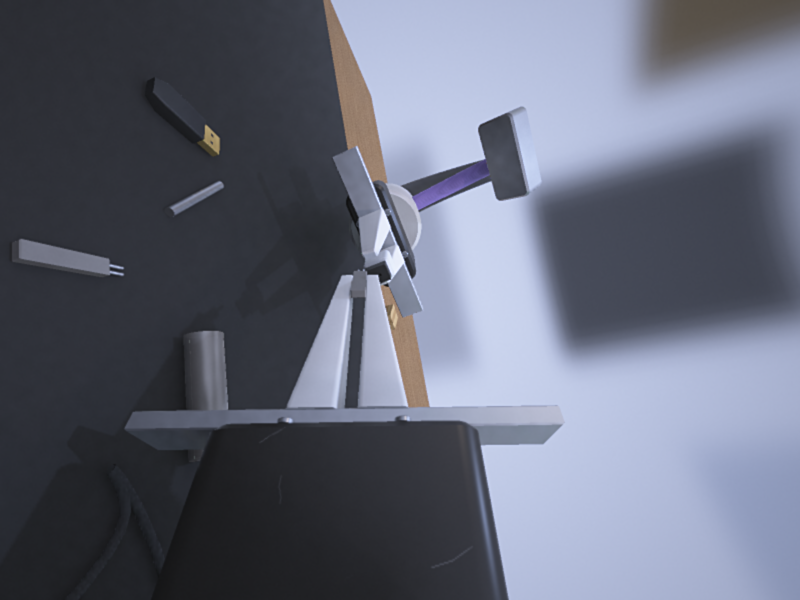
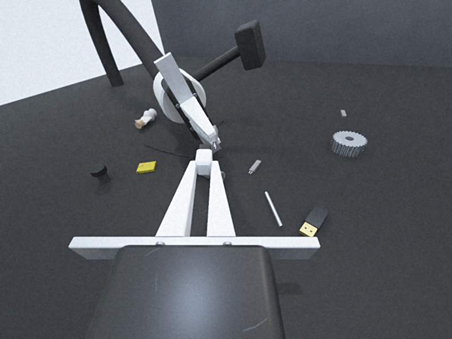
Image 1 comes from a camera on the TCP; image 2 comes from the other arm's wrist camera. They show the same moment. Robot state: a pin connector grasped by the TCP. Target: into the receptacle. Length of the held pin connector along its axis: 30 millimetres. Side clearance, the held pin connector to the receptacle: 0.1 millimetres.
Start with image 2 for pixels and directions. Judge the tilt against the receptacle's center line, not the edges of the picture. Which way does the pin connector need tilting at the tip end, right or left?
Left

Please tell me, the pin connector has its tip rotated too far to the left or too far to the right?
Too far to the right.

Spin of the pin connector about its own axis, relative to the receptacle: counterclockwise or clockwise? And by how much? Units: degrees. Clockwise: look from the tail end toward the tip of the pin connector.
Unclear from this view: probably between 27 degrees clockwise and 9 degrees counterclockwise. I'd look again from closer, or from another side.

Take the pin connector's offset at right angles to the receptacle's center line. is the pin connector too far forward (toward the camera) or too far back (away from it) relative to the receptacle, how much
too far back, 4.3 mm

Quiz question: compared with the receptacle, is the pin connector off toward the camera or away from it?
Away from it

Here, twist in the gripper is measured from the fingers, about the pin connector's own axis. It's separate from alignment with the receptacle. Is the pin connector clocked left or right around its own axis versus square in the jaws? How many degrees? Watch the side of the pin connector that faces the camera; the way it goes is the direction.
Hard to tell from this view: somewhere between 21 degrees left and 14 degrees right. A closer look or another angle would help.

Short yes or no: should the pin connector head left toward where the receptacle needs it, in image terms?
Yes

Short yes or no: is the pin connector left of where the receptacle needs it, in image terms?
No

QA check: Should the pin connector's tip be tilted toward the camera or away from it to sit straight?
The tip should be tilted 4° toward the camera.

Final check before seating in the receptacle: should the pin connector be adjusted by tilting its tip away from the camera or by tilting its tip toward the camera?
It should be adjusted by tilting its tip 4° toward the camera.

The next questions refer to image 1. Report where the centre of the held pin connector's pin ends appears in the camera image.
[361, 270]

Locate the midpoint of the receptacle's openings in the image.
[377, 275]

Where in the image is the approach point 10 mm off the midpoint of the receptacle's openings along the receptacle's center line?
[376, 282]

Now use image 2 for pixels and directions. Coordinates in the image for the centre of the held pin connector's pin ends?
[215, 148]

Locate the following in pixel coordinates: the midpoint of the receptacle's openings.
[205, 149]

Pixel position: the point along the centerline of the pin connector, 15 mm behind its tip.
[215, 137]

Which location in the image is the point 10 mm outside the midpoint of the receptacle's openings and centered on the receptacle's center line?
[206, 142]

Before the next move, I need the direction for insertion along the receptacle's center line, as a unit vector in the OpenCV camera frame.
[0.00, 0.73, -0.68]

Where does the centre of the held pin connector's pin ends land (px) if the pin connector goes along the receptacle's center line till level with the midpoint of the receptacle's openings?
[214, 154]

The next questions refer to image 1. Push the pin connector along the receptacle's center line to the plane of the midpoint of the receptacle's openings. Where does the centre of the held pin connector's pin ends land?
[362, 265]
